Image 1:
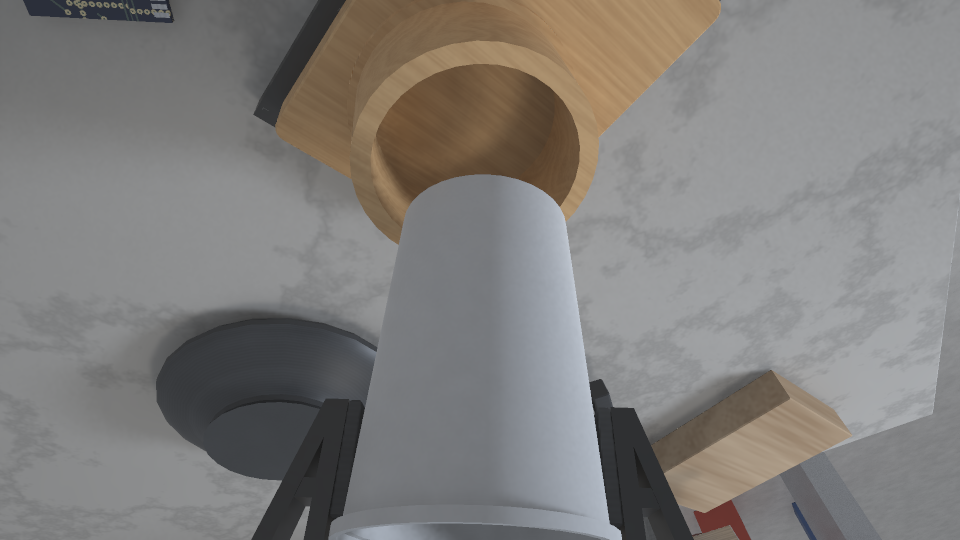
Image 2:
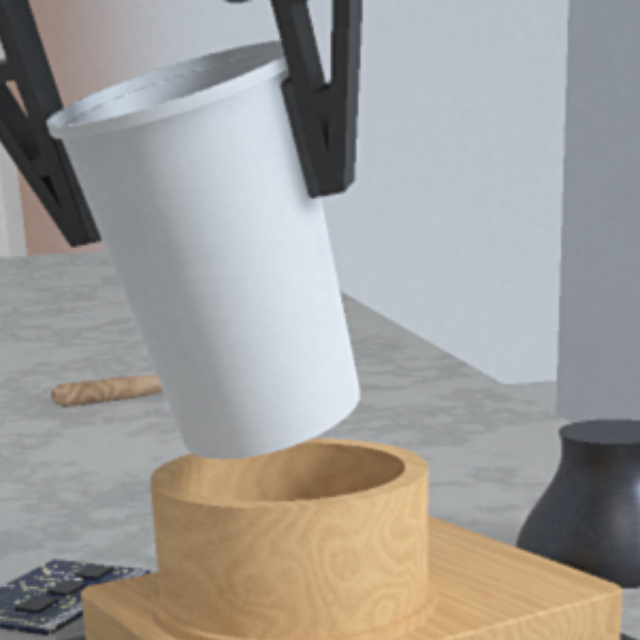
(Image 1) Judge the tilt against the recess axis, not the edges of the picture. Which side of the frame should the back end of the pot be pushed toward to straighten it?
Right
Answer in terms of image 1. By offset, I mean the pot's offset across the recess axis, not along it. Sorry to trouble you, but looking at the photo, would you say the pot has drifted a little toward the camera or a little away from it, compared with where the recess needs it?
away
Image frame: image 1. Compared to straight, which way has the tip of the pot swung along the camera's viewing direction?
Toward the camera
